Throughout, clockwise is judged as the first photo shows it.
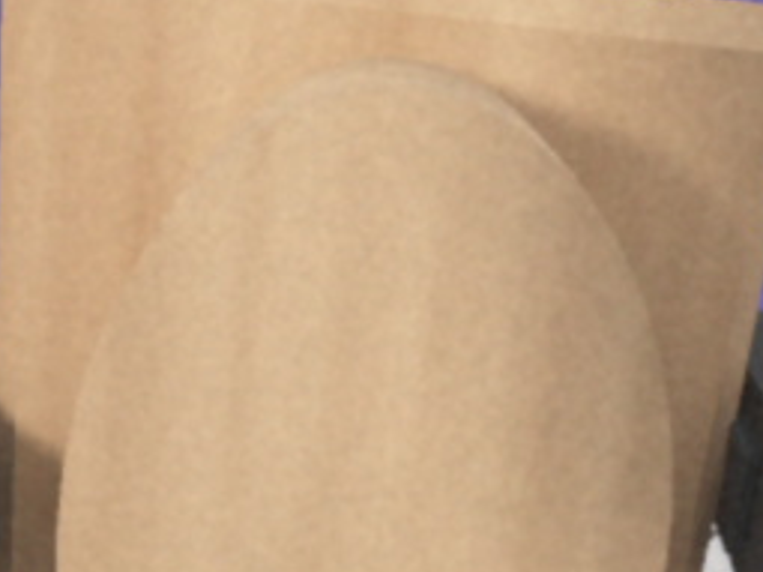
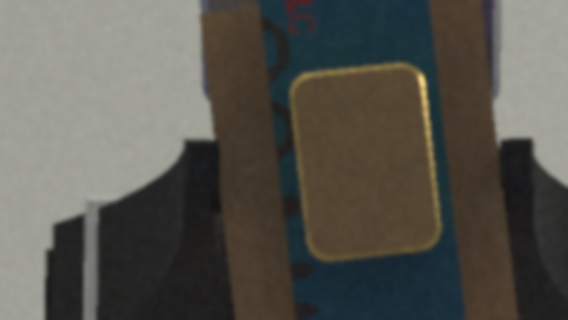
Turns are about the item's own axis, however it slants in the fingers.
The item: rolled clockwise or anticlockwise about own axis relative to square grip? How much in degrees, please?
clockwise, 6°
